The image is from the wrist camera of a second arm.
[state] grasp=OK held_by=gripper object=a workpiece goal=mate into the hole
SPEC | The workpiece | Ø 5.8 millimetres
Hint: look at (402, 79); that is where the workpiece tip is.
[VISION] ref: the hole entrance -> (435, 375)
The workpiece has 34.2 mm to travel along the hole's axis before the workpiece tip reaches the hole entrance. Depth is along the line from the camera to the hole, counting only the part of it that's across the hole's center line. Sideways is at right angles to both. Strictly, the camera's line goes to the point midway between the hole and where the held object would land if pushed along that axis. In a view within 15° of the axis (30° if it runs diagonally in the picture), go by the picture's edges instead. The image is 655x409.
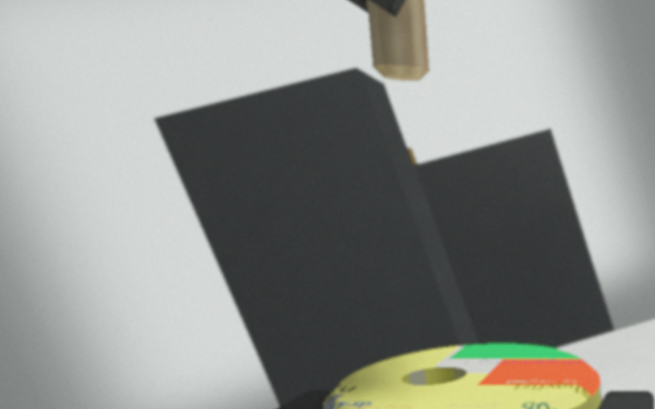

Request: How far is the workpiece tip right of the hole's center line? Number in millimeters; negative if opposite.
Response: 0.2
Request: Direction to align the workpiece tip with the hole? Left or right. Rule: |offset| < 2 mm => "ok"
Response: ok
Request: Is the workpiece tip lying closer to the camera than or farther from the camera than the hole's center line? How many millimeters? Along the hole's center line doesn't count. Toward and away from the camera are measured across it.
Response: 0.6 mm closer
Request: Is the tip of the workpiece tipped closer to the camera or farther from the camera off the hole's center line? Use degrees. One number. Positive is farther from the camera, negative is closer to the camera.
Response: -3
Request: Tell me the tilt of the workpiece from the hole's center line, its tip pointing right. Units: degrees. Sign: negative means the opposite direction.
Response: -2
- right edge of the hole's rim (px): (467, 372)
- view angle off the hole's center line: 73°
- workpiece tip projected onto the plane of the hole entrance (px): (436, 377)
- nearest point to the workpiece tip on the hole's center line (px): (400, 79)
